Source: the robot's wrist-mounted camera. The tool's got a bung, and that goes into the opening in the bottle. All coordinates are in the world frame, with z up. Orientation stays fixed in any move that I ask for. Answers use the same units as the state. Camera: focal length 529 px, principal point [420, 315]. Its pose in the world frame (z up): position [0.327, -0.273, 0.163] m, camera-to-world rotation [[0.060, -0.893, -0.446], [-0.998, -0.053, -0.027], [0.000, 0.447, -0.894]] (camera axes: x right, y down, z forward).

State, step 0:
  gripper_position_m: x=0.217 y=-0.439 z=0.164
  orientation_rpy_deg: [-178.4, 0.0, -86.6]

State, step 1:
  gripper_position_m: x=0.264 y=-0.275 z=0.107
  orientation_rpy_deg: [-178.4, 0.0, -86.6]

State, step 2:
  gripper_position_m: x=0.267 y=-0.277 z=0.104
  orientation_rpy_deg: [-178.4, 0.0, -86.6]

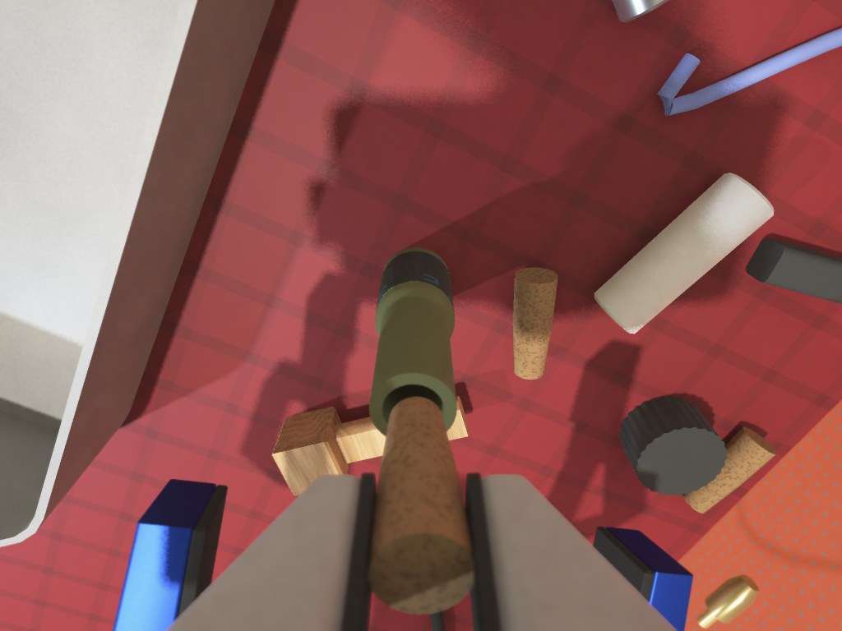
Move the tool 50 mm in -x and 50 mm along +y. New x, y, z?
x=0.217 y=-0.227 z=0.104
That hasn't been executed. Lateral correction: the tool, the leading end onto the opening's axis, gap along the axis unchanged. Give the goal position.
x=0.262 y=-0.277 z=0.104
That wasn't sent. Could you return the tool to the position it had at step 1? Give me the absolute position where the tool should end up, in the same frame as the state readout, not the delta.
x=0.264 y=-0.275 z=0.107
